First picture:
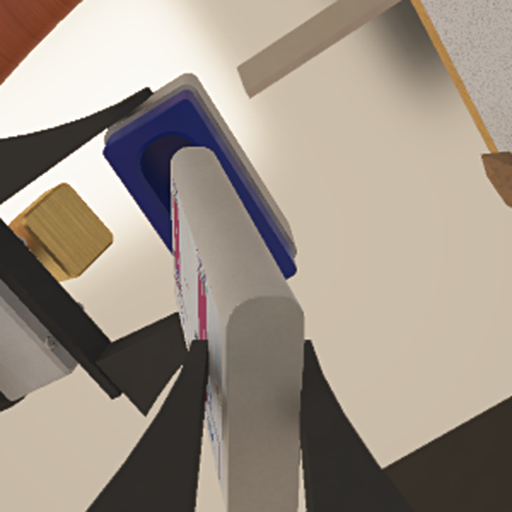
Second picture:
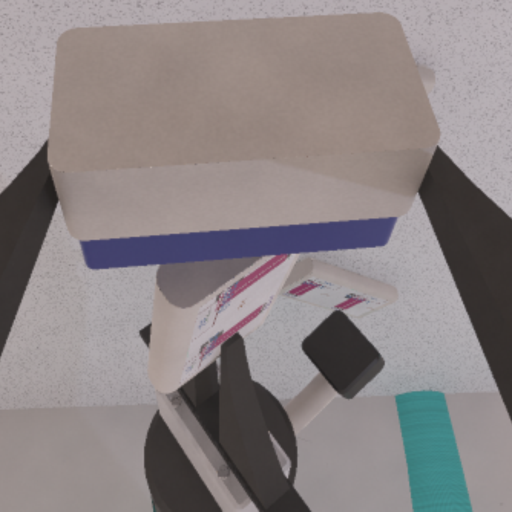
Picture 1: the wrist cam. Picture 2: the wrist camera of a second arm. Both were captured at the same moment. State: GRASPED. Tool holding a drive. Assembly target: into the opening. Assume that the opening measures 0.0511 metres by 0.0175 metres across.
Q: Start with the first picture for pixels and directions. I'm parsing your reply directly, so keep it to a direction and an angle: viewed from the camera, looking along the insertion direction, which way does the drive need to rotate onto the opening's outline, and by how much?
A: counterclockwise 31°
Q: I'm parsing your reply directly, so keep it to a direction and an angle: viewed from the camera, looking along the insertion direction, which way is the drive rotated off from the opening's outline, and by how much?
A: clockwise 31°
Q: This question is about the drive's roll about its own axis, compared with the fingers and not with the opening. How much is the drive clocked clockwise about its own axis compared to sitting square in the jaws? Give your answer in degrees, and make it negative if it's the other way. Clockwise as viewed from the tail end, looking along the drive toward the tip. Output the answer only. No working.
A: 0
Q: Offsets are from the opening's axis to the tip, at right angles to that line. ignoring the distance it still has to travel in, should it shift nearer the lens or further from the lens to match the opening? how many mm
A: further from the lens, 2.2 mm
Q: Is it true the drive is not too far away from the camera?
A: Yes
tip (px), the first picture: (195, 229)
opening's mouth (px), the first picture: (203, 214)
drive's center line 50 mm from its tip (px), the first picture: (223, 308)
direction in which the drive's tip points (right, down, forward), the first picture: [-0.20, -0.35, 0.91]
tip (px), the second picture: (243, 239)
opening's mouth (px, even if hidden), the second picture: (233, 195)
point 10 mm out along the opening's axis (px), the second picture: (231, 218)
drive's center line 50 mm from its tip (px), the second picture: (221, 302)
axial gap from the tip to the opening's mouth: 19.4 mm
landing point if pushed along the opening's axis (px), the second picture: (246, 196)
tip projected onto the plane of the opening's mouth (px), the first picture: (196, 206)
